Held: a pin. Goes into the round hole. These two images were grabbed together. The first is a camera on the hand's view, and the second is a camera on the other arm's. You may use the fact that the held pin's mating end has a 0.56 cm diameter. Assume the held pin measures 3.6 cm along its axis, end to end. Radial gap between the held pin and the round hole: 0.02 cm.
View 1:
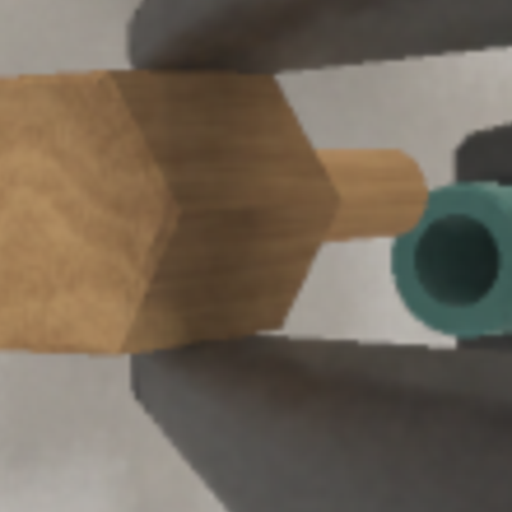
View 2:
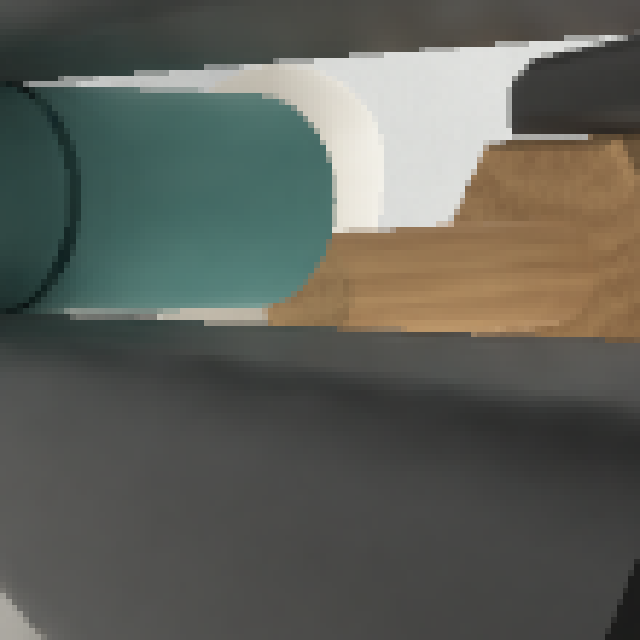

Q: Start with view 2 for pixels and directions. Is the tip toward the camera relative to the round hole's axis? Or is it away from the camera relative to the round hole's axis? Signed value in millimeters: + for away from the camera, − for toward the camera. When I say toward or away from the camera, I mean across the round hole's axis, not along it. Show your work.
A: View 2: tip at [305, 292], round hole at [257, 201]
View 1: tip at [386, 192], round hole at [456, 260]
Let g be the gap along the axis, d the offset away from view 2's camera, and s the offset downward in view 2
s ≈ 4.3 mm
In view 2 it looks 2.3 mm out along the axis: 0.66 g - 0.75 d + 0.02 s = 2.3
In view 1 it looks 4.1 mm out along the axis: 0.45 g + 0.89 d - 0.04 s = 4.1
Solving: g = 5.6 mm, d = 2.0 mm
So: 2.0

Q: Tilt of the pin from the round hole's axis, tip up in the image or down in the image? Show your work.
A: Tip at [305, 292]
20 mm back along its center line: [557, 271]
If it were straight, that would be at [558, 287]
The difference has a component of 16.0 px up in the image
At about 18.98 px/mm, that's 16.0 / 18.98 = 0.8 mm
Its back end leans asin(0.8 / 20) = 2° that way, so its tip points down in the image
So: down

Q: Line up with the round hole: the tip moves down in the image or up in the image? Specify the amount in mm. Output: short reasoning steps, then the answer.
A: Tip at [305, 292], round hole at [257, 201]
Gap along the axis ≈ 5.6 mm
Pushed straight in, it lands at [225, 293]
Its miss has a component of 92.6 px down in the image
Scale that way ≈ 21.47 px/mm
Offset = 92.6 / 21.47 = 4.3 mm
So: 4.3 mm up
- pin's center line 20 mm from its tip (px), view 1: [212, 203]
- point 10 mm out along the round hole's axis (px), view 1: [381, 262]
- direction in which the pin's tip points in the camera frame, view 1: [0.63, -0.03, 0.78]
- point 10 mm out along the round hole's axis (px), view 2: [396, 202]
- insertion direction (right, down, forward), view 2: [-0.80, 0.00, -0.60]
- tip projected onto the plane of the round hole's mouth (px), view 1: [428, 193]
